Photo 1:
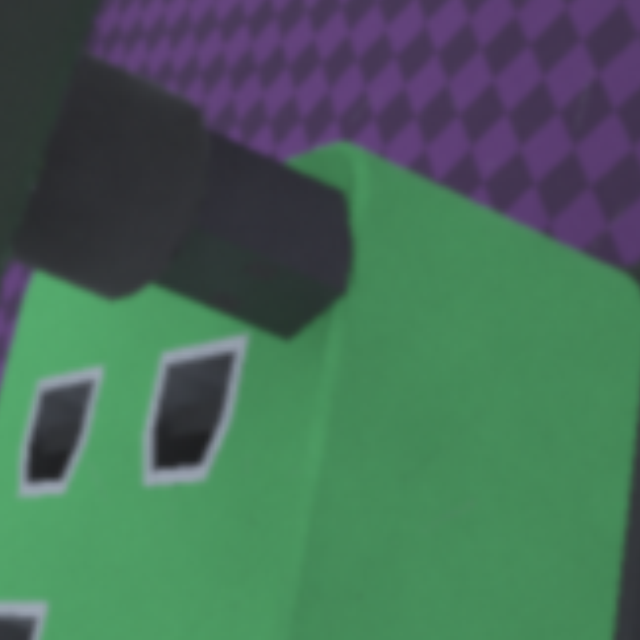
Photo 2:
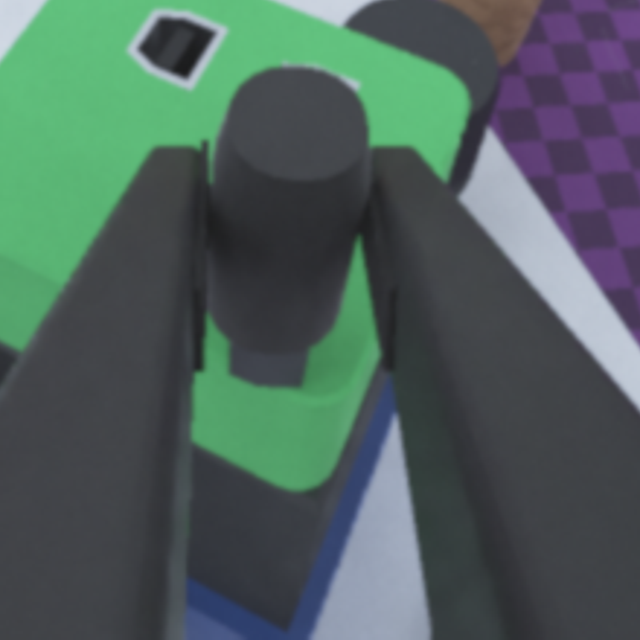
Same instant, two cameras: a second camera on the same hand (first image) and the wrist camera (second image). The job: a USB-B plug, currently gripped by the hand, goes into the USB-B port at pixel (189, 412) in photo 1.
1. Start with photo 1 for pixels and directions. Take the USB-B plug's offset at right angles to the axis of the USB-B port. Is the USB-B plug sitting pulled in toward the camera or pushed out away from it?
Pulled in toward the camera, 7.9 mm.

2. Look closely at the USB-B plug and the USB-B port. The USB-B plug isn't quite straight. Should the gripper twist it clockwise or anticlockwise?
clockwise

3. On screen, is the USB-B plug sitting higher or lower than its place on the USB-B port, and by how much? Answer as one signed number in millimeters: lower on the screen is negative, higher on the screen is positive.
+11.3 mm

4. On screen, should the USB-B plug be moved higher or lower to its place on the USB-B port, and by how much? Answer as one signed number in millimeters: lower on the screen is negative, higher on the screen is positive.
-11.3 mm

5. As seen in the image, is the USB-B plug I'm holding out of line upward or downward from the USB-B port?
upward
